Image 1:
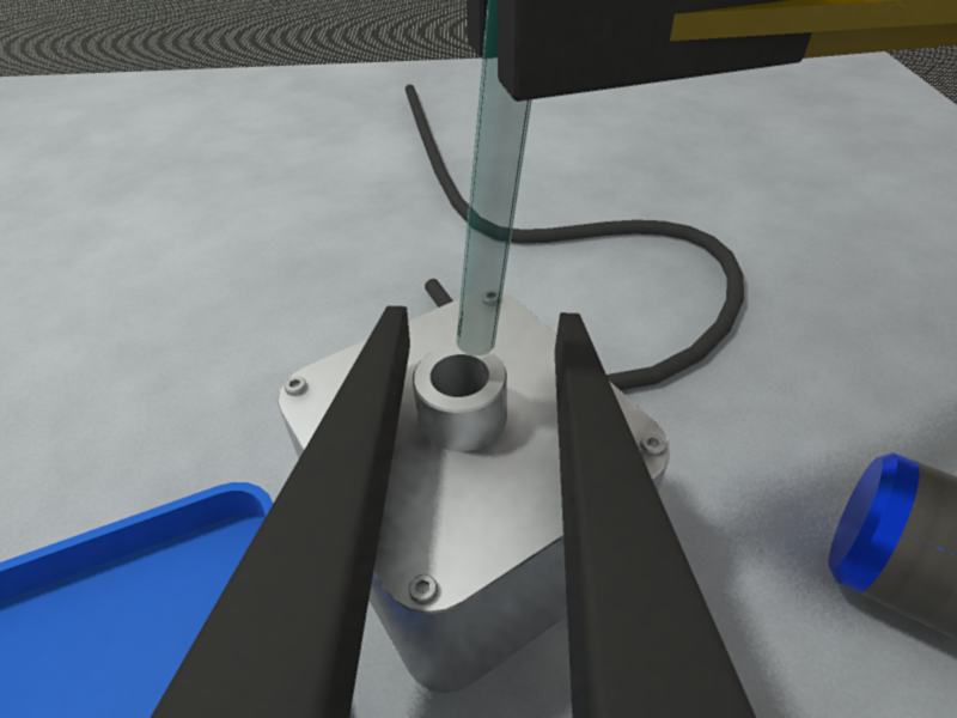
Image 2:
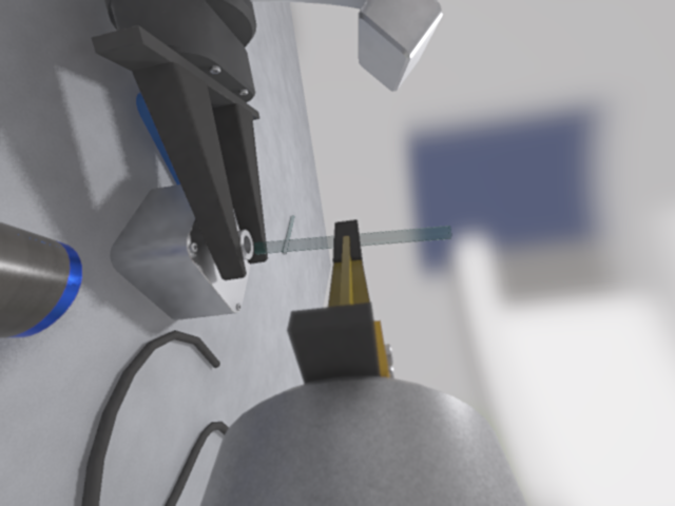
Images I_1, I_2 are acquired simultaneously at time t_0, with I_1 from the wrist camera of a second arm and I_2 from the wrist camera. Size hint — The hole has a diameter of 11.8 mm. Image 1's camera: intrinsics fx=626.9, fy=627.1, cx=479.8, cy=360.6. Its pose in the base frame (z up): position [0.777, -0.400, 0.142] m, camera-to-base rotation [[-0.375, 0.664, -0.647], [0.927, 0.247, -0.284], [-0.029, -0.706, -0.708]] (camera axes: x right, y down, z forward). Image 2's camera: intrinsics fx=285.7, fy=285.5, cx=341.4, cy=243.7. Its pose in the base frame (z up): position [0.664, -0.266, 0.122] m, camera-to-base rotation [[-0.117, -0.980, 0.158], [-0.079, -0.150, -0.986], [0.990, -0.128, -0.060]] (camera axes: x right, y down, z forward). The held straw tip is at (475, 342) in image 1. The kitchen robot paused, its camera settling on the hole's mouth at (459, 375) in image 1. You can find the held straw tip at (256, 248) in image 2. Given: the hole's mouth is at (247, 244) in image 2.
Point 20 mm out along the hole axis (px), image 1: (453, 296)
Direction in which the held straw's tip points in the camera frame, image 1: [-0.10, 0.72, 0.69]
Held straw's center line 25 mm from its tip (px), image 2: (294, 245)
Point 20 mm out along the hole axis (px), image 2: (278, 240)
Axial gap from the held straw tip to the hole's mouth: 6 mm
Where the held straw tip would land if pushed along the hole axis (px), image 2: (246, 249)
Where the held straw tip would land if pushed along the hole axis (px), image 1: (476, 365)
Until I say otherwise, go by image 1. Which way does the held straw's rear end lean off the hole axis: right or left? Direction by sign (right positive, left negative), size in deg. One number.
+7
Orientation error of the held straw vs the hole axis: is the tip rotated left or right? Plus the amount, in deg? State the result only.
7° left
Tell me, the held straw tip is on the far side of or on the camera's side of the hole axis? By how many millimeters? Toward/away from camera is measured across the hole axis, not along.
2 mm to the far side
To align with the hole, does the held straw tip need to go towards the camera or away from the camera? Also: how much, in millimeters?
2 mm towards
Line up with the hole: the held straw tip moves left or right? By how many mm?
4 mm left
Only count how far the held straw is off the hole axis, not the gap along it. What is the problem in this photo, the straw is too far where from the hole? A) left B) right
B
